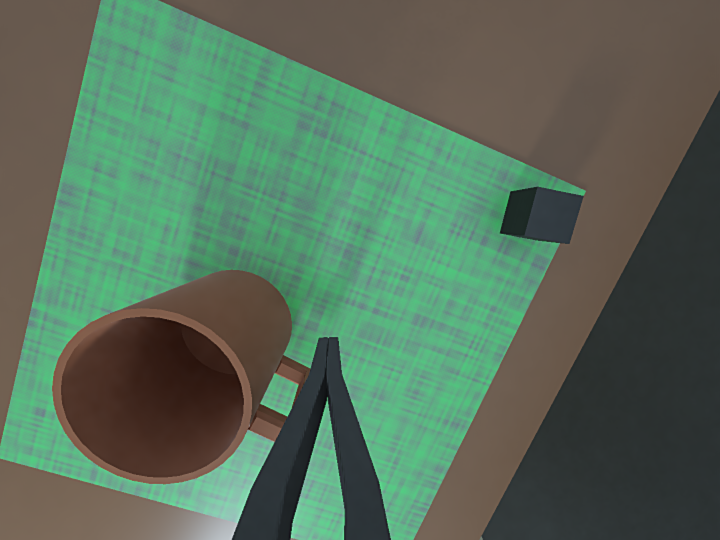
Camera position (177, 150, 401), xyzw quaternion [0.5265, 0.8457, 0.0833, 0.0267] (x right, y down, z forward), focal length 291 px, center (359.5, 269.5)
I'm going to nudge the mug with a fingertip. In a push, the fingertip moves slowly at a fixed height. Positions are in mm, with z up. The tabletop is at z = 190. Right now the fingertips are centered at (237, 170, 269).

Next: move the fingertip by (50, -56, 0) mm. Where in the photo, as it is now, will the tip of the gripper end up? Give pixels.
(179, 391)

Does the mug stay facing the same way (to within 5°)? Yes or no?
Yes

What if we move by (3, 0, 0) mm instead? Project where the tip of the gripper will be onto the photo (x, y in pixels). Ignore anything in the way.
(326, 355)

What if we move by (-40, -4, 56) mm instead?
(366, 309)

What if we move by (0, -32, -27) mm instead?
(280, 306)

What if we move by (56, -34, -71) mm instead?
(259, 354)

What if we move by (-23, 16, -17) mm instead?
(376, 312)

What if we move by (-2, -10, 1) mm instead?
(312, 339)

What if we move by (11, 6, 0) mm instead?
(329, 374)

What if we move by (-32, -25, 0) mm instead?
(309, 269)
